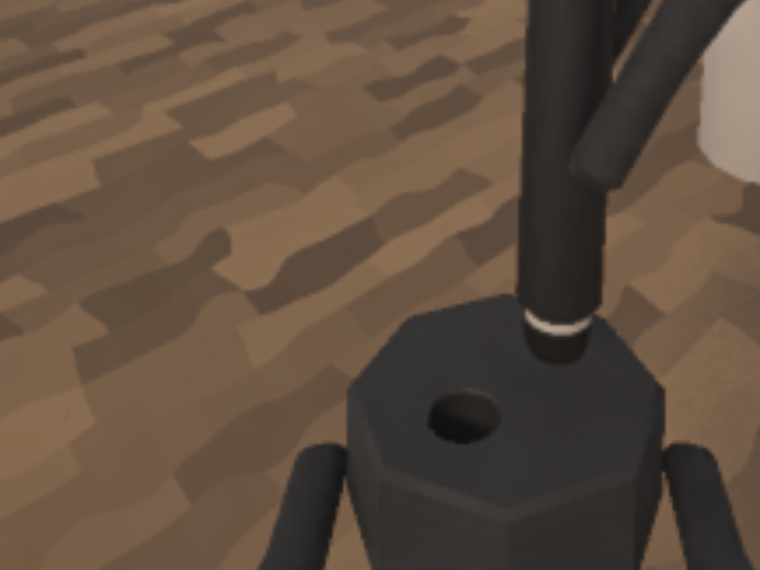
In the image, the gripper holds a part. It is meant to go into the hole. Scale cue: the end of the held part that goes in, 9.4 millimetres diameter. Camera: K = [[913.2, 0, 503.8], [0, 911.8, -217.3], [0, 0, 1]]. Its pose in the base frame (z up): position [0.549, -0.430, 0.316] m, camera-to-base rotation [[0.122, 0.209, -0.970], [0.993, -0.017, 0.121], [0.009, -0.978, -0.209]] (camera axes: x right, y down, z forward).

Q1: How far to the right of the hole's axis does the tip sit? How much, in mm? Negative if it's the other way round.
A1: 12.9

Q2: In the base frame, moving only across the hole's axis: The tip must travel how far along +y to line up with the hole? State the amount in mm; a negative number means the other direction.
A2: -13.1

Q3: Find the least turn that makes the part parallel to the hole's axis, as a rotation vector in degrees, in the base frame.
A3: [2, -1, 0]

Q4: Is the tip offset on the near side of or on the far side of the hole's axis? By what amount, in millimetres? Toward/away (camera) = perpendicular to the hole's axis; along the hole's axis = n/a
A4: 1.9 mm to the far side

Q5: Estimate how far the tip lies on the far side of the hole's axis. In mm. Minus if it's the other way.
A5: 1.9

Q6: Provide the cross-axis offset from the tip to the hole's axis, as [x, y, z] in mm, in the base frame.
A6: [0.2, -13.1, 0.2]
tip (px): (556, 346)
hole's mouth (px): (463, 414)
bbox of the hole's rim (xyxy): [428, 390, 499, 441]
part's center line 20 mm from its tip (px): (562, 207)
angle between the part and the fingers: 30 degrees
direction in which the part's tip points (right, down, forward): [-0.04, 1.00, 0.05]
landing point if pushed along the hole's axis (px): (556, 405)
